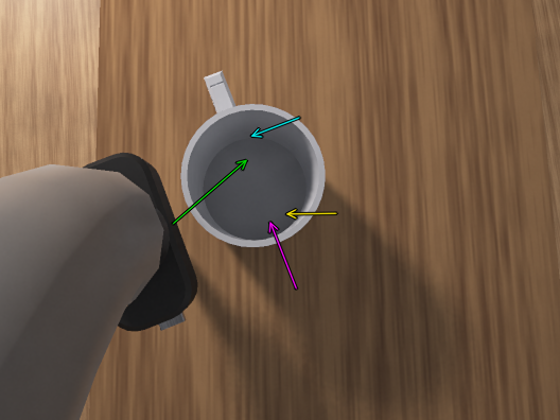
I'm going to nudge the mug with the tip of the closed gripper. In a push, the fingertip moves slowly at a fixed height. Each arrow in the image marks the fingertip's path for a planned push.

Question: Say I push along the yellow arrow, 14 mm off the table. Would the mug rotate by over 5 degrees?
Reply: Yes.
